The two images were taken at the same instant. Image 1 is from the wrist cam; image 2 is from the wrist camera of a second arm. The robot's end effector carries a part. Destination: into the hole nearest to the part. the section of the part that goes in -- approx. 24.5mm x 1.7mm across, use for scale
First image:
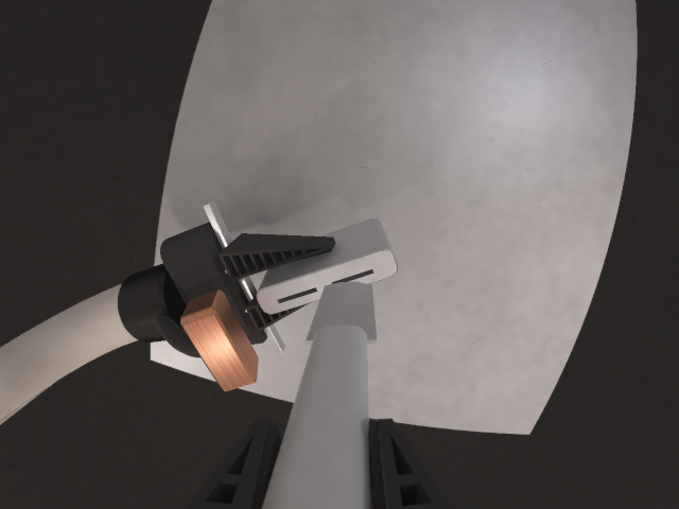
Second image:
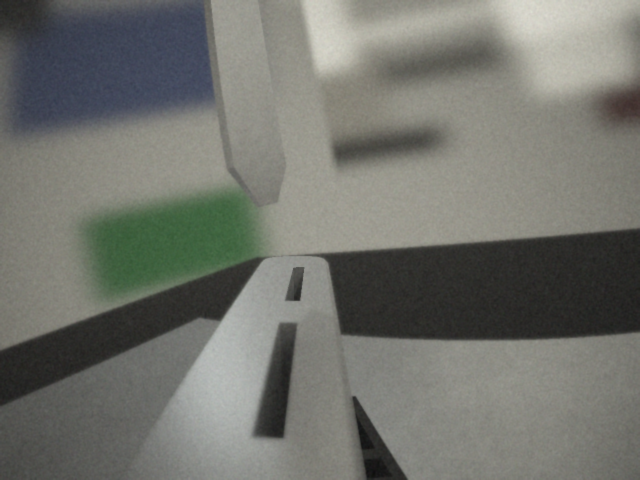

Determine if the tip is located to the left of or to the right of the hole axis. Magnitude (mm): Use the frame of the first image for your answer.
2 mm left
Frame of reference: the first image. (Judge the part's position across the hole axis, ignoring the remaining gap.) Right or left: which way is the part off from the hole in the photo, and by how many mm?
Left, 2 mm
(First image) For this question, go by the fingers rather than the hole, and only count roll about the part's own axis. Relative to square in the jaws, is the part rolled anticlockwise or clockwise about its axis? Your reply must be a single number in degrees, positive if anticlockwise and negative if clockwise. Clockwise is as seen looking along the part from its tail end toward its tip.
0
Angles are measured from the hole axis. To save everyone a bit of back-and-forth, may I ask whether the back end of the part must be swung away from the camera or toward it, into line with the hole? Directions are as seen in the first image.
Away
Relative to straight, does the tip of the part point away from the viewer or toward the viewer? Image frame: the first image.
away
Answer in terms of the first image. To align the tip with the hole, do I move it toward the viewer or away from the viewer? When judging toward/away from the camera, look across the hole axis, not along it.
Away
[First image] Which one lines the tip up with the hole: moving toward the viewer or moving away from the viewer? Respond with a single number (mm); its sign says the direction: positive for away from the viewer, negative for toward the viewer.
5
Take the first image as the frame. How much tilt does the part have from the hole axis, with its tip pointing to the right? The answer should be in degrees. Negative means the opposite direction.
3
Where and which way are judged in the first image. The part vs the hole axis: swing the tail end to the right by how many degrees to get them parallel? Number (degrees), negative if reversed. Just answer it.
3
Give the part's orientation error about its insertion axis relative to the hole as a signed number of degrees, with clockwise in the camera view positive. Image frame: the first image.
17°
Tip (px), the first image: (349, 282)
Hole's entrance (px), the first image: (352, 277)
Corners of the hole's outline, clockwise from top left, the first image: (331, 282), (372, 269), (373, 273), (332, 286)
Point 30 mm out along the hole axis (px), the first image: (354, 302)
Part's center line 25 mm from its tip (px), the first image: (347, 297)
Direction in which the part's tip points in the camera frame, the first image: [0.06, -0.21, 0.98]
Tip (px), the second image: (268, 205)
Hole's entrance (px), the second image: (296, 281)
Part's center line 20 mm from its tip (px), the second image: (251, 112)
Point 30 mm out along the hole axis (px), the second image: (294, 140)
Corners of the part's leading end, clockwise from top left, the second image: (257, 207), (274, 203), (277, 202), (261, 207)
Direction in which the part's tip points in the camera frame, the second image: [0.18, 0.97, 0.16]
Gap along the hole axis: 17 mm
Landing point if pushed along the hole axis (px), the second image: (270, 282)
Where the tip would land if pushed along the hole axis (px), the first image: (348, 270)
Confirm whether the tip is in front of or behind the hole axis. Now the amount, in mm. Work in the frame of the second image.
0 mm
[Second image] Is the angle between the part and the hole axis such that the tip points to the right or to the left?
Right
